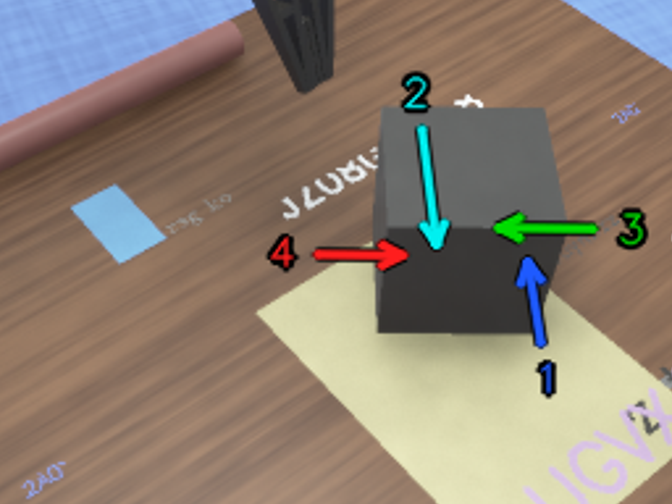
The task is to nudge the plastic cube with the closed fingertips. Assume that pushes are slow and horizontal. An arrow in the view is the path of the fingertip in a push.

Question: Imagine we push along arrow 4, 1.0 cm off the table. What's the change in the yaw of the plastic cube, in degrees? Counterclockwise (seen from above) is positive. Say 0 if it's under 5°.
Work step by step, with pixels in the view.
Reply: The push goes from [317, 254] to [402, 255].
In the view, it goes mostly right.
The center of mass is at [459, 222]. Projected to the push's height, it's at [452, 255].
The push's line passes through the center of mass.
Pushing right, through the center of mass, slides it with almost no turn.
Answer: 0
